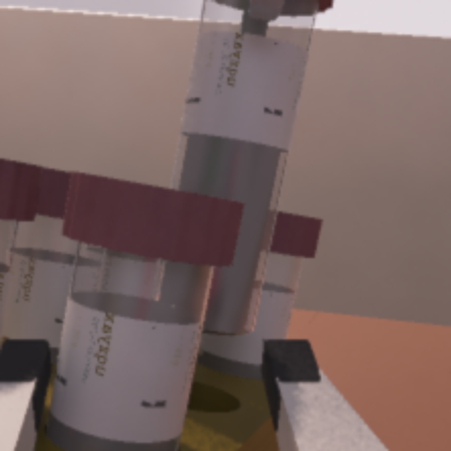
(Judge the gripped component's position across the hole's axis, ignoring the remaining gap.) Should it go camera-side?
No.
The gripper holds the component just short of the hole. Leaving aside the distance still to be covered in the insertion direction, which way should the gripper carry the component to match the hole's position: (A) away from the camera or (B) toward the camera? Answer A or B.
A
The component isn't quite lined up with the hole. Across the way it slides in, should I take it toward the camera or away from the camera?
away
